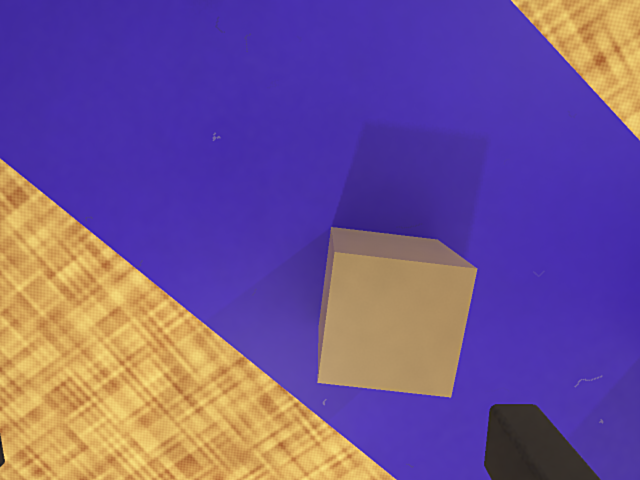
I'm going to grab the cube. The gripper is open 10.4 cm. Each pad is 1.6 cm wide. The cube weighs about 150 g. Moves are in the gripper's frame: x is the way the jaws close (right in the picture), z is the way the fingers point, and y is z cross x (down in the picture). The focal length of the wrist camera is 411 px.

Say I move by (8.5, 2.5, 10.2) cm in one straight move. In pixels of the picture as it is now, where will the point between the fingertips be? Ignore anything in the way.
(467, 339)

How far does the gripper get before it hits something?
About 10.8 cm
